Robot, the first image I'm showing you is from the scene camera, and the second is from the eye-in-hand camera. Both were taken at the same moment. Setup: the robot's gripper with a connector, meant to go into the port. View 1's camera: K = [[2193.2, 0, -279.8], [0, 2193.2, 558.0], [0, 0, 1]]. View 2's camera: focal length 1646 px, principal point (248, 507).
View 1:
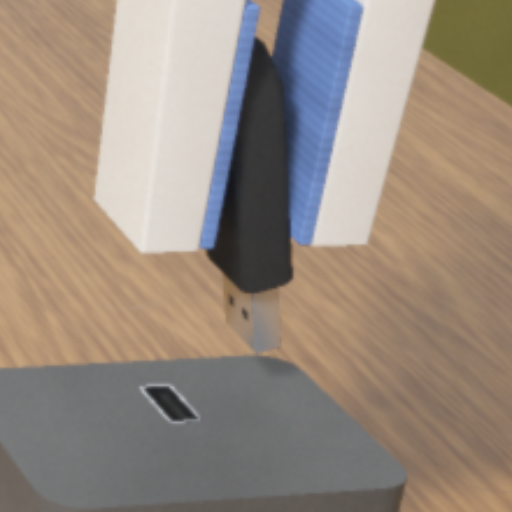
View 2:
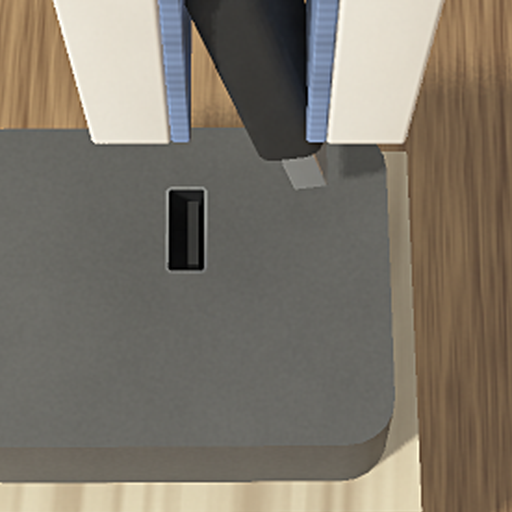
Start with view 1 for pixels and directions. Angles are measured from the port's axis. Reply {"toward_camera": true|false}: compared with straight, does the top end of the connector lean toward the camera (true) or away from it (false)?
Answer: {"toward_camera": true}

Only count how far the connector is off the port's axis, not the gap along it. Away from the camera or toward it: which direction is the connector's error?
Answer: Away from the camera.

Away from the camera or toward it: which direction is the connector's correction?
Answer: Toward the camera.

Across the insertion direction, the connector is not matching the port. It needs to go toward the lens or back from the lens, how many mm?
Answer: Toward the lens, 15.0 mm.

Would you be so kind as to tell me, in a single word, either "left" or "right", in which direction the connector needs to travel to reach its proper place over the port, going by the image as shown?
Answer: left

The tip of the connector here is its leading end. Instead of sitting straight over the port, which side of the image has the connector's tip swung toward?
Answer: Right
